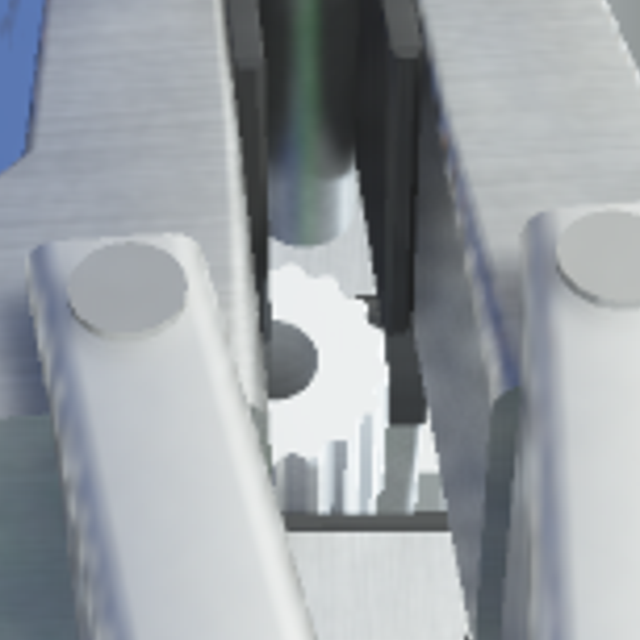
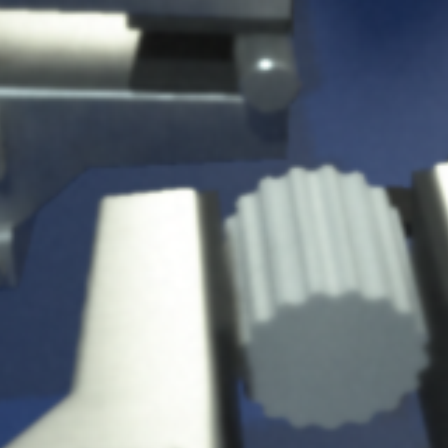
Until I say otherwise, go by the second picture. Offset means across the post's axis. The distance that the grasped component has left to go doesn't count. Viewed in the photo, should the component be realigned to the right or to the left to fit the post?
Left
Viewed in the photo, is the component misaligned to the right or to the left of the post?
Right
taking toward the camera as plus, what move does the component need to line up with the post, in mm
+2 mm
